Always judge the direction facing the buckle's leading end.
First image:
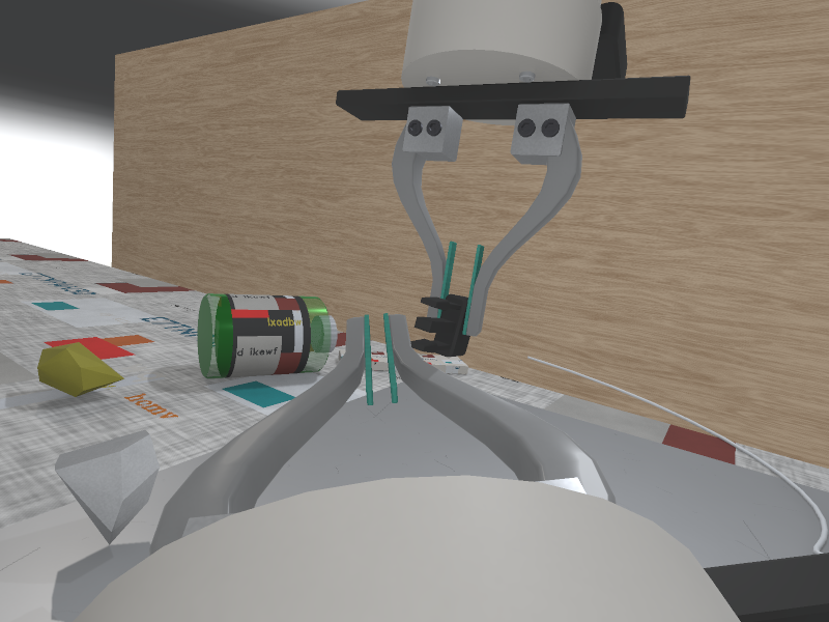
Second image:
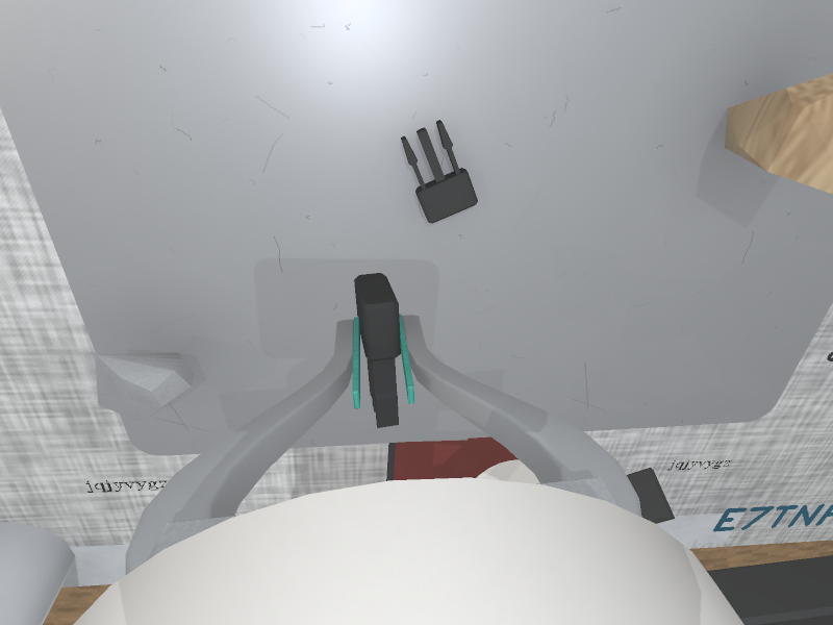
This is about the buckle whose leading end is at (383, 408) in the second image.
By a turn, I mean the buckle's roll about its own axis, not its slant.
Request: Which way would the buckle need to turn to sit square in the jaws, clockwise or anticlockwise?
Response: anticlockwise
